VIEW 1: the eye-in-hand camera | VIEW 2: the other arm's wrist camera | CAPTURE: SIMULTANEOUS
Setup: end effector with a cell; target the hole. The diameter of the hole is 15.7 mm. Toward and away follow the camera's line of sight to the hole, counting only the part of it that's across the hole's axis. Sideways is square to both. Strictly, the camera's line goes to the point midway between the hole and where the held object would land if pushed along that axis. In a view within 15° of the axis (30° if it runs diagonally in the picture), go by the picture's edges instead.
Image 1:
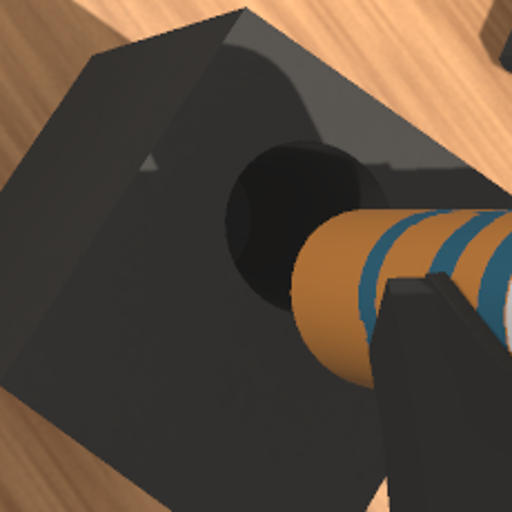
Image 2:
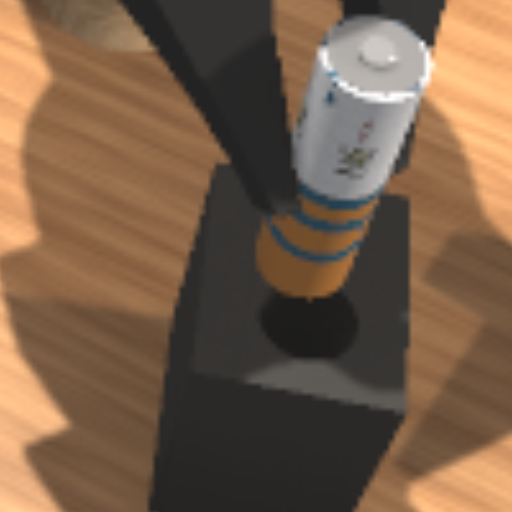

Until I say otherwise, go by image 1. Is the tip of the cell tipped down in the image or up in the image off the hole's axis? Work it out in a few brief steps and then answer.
Tip at (371,297)
10 mm back along its center line: (444,306)
If it were straight, that would be at (439,310)
The difference has a component of 4.7 px up in the image
At about 13.65 px/mm, that's 4.7 / 13.65 = 0.3 mm
Its rear end leans asin(0.3 / 10) = 2° that way, so its tip points down in the image
Answer: down
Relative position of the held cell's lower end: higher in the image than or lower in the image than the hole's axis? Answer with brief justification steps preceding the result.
Tip at (371,297), hole at (309,227)
Gap along the axis ≈ 9.6 mm
Pushed straight in, it lands at (317,286)
Its miss has a component of 57.3 px down in the image
Scale that way ≈ 11.21 px/mm
Offset = 57.3 / 11.21 = 5.1 mm
Answer: lower
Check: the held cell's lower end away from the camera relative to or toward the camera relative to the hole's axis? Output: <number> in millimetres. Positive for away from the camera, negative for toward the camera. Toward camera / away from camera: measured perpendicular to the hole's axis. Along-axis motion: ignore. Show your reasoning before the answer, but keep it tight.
Image 1: tip at (371,297), hole at (309,227)
Image 2: tip at (301,259), hole at (308,318)
Let g be the gap along the axis, d the offset away from image 1's camera, and s the offset downward in image 1
s ≈ 5.1 mm
In image 1 it looks 4.9 mm out along the axis: 0.43 g + 0.9 d - 0.04 s = 4.9
In image 2 it looks 8.0 mm out along the axis: 0.57 g - 0.55 d + 0.61 s = 8.0
Solving: g = 9.6 mm, d = 1.1 mm
Answer: 1.1
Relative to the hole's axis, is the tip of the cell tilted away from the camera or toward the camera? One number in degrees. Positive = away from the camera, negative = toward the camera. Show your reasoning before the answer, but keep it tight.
If it were straight, the cell would be seen about 28° from end-on
It's seen about 30° from end-on
Its rear end leans 30 - 28 = 2° away from the camera, so its tip points toward the camera
Answer: -2
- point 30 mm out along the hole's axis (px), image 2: (353,206)
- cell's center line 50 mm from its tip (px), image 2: (376,55)
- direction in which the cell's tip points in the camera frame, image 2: [-0.02, 0.61, 0.80]
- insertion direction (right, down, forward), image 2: [-0.04, 0.64, 0.77]
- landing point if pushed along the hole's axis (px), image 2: (288,293)
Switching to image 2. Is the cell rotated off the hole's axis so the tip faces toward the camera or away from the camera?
away
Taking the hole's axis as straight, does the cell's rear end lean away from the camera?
no
